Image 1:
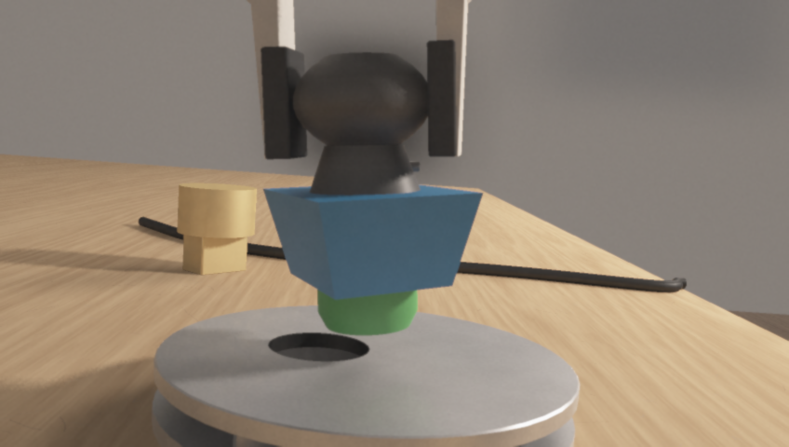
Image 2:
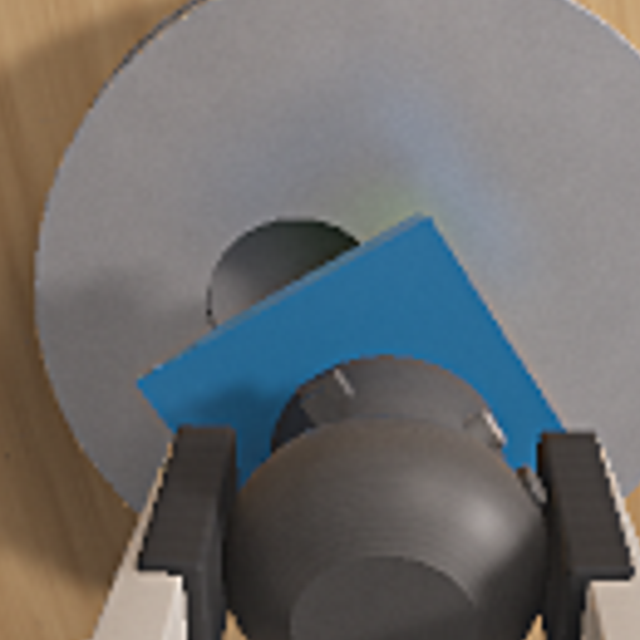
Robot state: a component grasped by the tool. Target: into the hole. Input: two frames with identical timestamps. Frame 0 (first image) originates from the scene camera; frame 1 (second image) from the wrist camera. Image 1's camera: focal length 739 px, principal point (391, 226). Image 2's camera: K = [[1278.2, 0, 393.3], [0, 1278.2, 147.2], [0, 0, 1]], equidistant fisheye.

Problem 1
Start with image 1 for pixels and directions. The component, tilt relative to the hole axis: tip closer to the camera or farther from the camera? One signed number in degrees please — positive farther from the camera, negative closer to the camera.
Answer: 0

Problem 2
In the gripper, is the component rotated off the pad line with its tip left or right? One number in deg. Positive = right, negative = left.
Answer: 0

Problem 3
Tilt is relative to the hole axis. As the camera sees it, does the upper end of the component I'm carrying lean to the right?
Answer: No

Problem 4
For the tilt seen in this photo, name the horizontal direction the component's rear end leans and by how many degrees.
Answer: Left, 5°

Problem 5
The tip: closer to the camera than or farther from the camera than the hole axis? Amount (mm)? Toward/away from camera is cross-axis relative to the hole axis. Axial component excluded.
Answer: Closer, 5 mm

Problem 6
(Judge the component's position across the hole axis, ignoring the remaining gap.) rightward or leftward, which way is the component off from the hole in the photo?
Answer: rightward

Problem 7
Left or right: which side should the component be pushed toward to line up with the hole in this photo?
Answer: left
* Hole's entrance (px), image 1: (319, 346)
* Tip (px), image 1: (368, 324)
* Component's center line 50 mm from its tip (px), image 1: (363, 136)
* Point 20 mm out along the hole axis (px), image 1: (323, 274)
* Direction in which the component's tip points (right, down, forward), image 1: [0.02, 0.99, 0.13]
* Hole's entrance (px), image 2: (296, 303)
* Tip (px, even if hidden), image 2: (388, 336)
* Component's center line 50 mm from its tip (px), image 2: (385, 521)
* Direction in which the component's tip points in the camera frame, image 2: [0.00, -0.29, 0.96]
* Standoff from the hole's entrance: 8 mm
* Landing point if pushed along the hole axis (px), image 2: (383, 315)
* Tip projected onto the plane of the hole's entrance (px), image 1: (366, 353)

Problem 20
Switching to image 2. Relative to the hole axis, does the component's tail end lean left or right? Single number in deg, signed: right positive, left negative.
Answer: -5

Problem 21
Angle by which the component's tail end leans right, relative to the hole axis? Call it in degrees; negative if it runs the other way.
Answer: -5
